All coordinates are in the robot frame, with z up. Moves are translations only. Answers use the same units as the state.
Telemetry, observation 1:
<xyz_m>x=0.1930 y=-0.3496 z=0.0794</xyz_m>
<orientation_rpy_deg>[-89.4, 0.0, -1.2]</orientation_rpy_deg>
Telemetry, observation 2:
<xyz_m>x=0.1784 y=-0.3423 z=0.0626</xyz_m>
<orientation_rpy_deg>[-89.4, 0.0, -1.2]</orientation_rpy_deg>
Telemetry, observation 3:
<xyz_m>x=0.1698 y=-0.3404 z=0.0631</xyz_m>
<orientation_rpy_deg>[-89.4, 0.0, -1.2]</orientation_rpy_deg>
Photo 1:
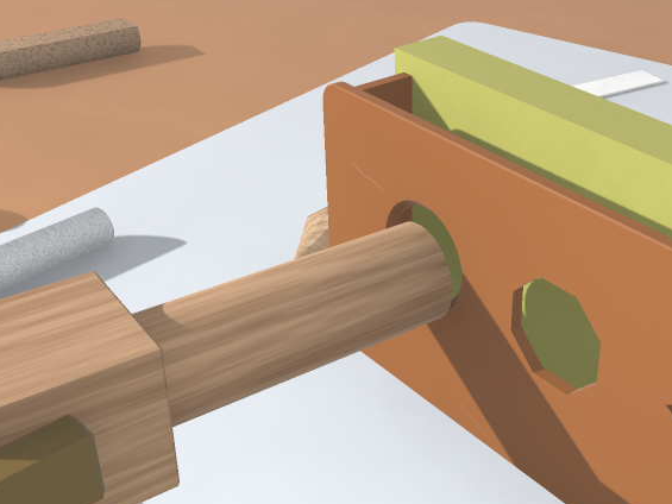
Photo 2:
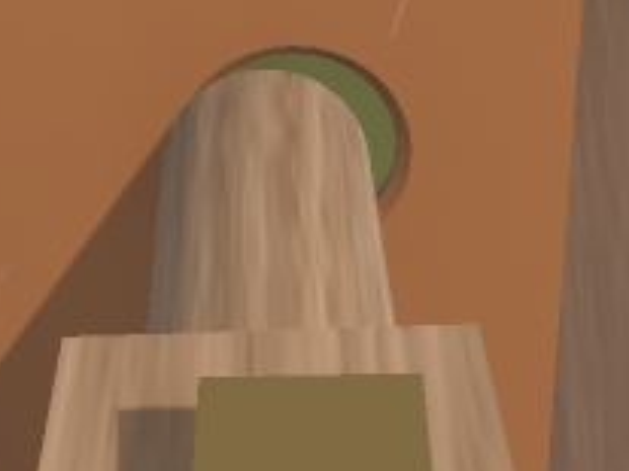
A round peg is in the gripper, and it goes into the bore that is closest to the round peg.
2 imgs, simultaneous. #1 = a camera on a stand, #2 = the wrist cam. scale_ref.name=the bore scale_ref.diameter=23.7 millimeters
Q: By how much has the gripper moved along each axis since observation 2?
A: x=-0.0086 y=0.0019 z=0.0005
